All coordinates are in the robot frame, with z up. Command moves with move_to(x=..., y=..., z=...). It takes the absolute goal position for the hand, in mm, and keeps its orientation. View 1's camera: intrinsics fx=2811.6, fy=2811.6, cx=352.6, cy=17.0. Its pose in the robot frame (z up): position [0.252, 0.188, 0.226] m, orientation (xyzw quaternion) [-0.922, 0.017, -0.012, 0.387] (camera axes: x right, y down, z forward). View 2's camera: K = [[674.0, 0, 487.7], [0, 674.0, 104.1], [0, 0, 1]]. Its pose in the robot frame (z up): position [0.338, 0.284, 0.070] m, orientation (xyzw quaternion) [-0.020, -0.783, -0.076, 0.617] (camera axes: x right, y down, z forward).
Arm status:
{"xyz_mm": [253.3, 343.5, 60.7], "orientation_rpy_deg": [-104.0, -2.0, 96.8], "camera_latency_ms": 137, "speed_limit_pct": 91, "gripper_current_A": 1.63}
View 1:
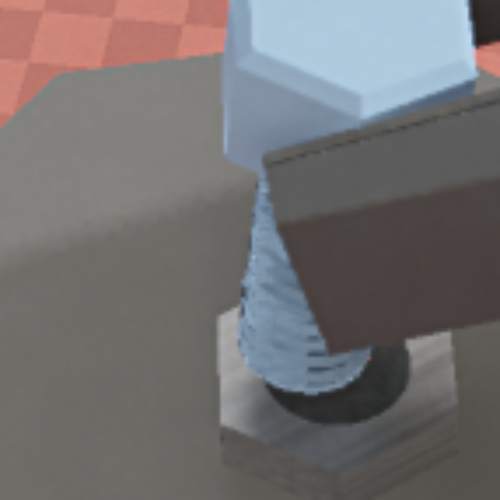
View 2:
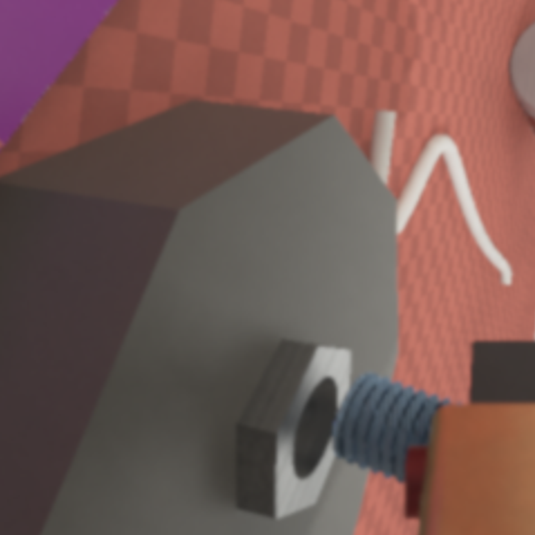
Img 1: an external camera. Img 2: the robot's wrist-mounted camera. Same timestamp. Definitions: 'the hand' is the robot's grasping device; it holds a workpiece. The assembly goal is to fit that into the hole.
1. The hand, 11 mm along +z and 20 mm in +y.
move_to(x=253.3, y=363.5, z=71.7)
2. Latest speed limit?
91%
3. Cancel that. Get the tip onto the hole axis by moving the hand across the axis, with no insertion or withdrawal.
move_to(x=256.2, y=344.5, z=60.7)
